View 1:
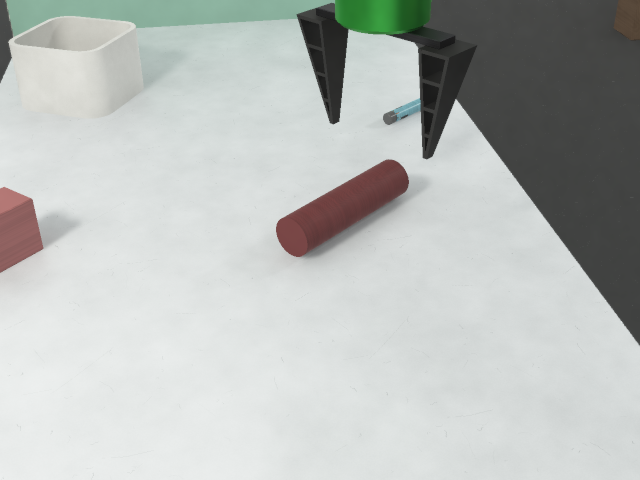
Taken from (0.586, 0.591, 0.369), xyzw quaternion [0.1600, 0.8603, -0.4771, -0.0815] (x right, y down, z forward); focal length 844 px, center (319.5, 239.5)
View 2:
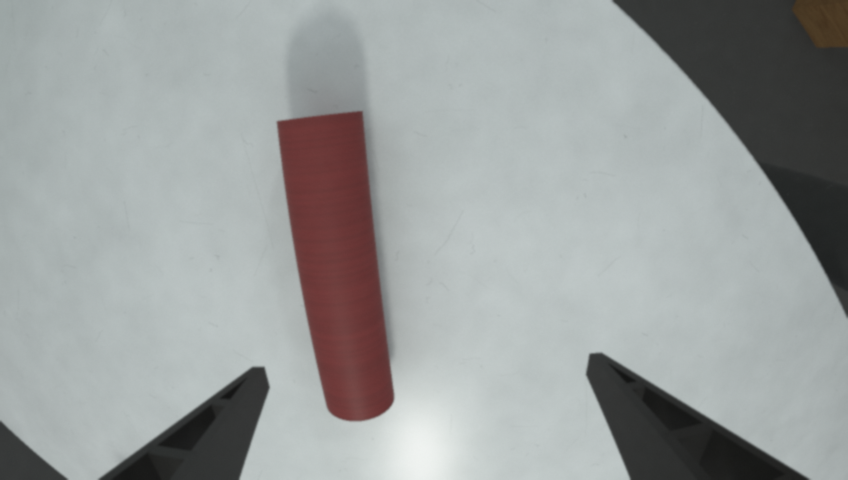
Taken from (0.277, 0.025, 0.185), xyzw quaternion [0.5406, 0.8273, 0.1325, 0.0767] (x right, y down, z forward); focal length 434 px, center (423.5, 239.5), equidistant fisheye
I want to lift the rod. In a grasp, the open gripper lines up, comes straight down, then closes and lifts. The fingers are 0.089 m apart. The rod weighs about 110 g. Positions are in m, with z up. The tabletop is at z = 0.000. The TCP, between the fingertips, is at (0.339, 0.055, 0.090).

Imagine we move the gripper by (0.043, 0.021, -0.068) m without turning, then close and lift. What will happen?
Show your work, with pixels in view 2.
Open fingertips: (332, 376) and (525, 368)
Their height above the table: 0.022 m
Way in: a finger hits the rod at (327, 380).
Answer: A finger hits the rod on the way in.
